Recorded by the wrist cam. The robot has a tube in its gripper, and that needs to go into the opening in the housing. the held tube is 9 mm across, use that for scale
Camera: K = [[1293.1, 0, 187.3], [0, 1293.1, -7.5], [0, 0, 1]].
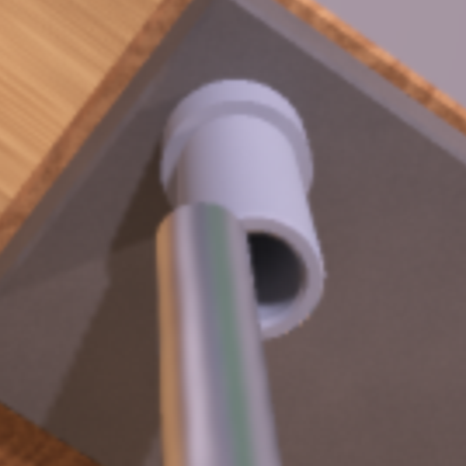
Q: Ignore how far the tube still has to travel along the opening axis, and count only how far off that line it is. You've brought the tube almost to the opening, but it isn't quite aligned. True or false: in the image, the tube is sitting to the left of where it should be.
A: True

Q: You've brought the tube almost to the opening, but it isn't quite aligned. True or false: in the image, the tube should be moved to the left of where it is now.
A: False

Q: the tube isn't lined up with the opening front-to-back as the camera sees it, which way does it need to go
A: back, away from the camera

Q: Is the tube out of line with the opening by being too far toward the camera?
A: Yes

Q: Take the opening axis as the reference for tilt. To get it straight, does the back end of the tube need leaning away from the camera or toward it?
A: Toward the camera
